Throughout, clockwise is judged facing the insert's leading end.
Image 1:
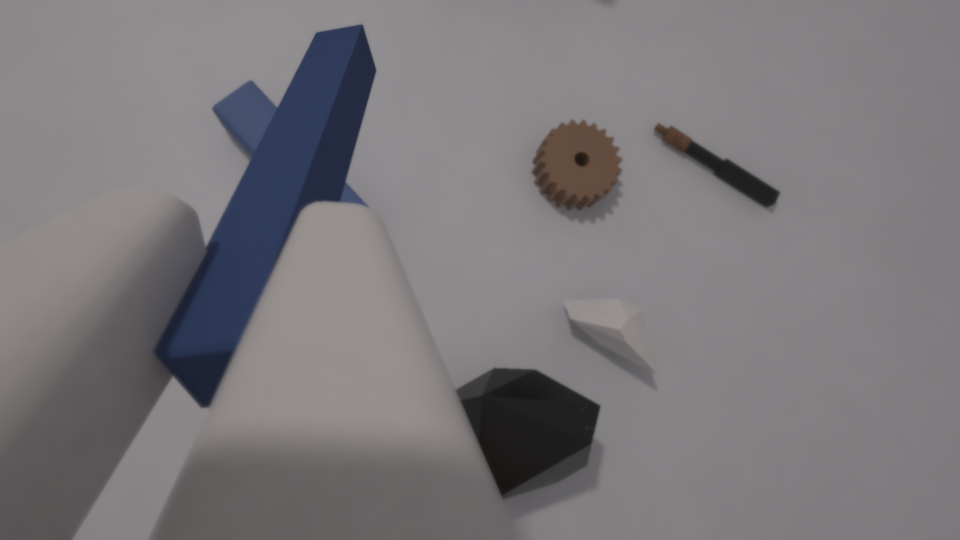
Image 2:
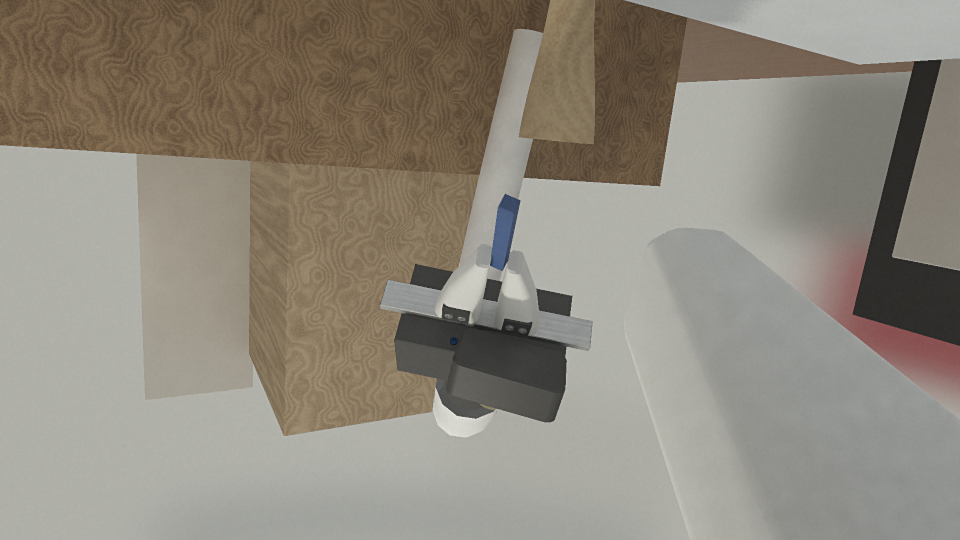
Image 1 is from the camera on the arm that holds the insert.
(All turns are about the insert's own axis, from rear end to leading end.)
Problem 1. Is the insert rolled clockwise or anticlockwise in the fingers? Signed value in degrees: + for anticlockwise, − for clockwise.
-14
